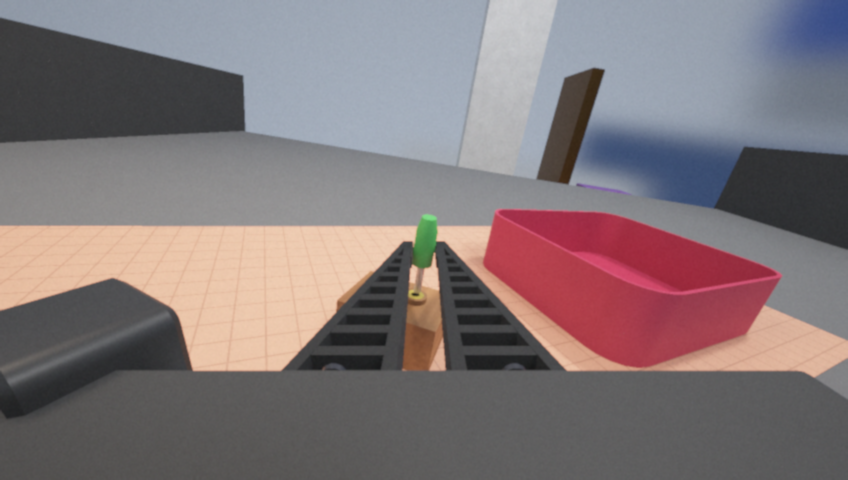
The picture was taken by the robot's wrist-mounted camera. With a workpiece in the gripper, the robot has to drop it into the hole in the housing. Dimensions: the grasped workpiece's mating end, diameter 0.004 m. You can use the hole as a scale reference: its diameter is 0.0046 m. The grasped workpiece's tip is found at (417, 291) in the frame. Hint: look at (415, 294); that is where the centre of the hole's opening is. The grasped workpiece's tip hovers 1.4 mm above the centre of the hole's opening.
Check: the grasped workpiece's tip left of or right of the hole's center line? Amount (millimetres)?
right, 0.7 mm
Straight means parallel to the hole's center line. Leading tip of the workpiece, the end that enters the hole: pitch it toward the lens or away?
Toward the lens
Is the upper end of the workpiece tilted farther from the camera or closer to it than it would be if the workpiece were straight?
closer
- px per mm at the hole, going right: 1.9
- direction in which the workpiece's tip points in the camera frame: [-0.15, 0.89, 0.43]
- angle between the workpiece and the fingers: 84.3°
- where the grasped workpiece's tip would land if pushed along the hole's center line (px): (416, 294)
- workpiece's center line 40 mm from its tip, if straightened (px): (428, 221)
